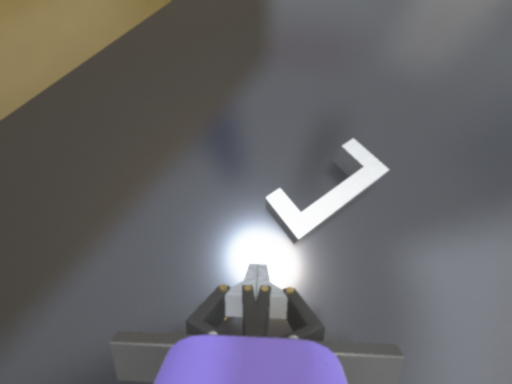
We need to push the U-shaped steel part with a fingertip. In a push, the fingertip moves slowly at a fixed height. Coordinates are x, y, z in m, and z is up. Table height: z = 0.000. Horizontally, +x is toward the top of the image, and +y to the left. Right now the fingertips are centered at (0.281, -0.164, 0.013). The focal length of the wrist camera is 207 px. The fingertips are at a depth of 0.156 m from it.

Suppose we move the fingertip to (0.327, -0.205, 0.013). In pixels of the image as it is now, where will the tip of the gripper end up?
(306, 213)

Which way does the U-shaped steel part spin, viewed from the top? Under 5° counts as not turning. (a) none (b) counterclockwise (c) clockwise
a

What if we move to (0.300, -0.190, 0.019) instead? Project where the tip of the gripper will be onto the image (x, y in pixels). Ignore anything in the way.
(291, 245)

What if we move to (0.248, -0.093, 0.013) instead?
(156, 323)

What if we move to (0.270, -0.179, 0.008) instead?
(278, 288)

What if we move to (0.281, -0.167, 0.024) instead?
(261, 271)
